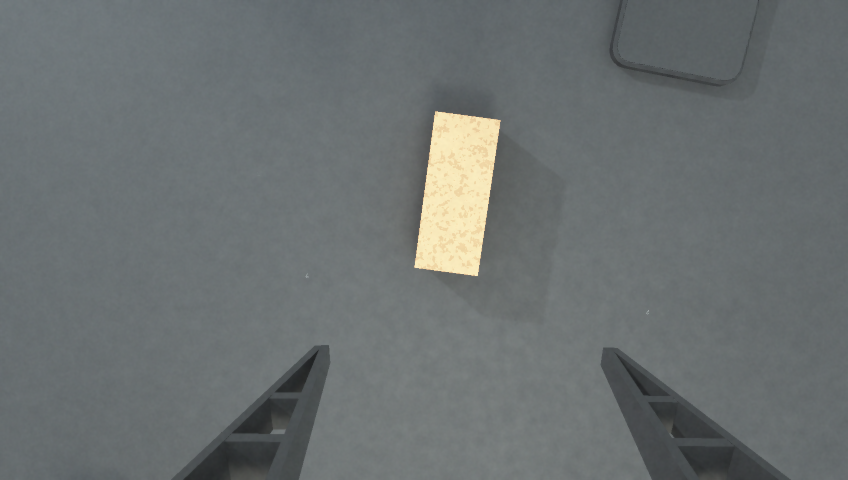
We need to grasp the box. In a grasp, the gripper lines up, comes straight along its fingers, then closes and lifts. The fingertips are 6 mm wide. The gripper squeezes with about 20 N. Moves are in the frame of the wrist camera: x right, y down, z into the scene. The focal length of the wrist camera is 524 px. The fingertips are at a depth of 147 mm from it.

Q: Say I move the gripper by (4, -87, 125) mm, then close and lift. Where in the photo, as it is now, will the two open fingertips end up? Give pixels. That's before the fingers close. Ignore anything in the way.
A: (381, 133) and (528, 133)

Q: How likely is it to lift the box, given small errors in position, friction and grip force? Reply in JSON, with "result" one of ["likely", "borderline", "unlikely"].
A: {"result": "likely"}

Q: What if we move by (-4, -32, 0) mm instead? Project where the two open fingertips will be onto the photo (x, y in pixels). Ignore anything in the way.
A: (317, 241) and (589, 243)

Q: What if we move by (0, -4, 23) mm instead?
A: (342, 324) and (577, 326)

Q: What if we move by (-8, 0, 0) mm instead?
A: (299, 354) and (571, 356)

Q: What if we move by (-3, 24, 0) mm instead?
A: (318, 441) and (590, 444)

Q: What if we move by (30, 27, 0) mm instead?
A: (435, 452) and (709, 454)

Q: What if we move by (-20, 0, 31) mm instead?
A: (287, 334) and (512, 336)

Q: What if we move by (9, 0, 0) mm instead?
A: (362, 354) and (635, 356)

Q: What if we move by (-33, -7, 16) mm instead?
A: (232, 319) and (478, 321)
